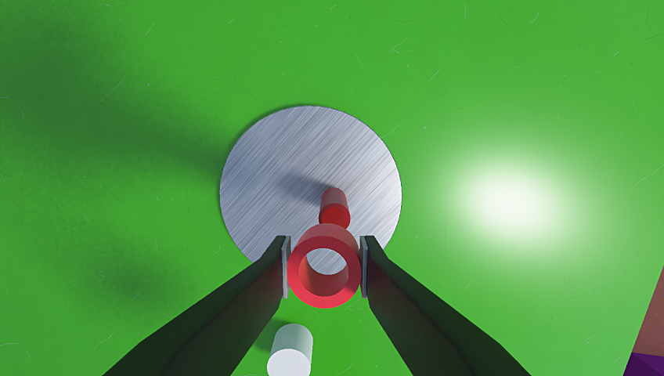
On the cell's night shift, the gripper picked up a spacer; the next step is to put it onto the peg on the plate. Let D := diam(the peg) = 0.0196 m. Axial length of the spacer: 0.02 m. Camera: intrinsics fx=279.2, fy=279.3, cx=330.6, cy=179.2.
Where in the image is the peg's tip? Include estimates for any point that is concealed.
(334, 219)
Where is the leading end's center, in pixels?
(327, 254)
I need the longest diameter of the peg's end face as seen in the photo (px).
26 px
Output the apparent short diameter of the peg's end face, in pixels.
25 px
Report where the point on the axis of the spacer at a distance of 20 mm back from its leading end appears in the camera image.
(323, 272)
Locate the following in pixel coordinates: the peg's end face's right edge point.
(347, 219)
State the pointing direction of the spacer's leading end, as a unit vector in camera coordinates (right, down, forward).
[0.07, -0.10, 0.99]
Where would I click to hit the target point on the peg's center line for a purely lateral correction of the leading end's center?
(335, 244)
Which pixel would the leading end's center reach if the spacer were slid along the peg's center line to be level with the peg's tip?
(328, 227)
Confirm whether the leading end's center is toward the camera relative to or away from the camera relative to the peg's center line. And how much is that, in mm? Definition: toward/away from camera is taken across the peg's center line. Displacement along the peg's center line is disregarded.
away, 5 mm
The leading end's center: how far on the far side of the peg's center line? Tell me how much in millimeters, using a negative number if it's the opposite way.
5
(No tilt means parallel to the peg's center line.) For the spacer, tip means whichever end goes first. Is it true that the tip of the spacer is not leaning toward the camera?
Yes
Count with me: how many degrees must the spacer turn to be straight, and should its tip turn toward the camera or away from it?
4 degrees, toward the camera.
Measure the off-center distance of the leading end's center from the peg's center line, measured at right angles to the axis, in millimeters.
6 mm
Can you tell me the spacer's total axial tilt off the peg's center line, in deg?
5°
